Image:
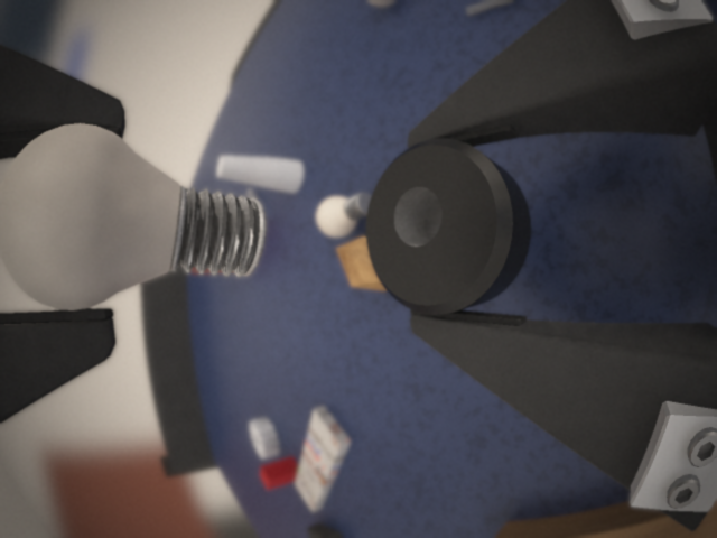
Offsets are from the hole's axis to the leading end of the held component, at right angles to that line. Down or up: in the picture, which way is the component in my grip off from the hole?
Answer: down
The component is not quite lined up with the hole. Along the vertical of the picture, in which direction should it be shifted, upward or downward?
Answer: Upward
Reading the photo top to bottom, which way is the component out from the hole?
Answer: Toward the bottom
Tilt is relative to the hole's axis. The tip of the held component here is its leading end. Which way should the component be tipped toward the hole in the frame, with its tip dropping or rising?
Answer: rising
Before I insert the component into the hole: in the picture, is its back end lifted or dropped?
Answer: Lifted
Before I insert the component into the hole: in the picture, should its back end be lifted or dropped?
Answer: Dropped
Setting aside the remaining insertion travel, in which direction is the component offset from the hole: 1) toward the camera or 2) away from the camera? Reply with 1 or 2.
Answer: 2
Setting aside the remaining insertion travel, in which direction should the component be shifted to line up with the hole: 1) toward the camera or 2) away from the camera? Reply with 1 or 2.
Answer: 1
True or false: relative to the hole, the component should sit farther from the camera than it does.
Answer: False
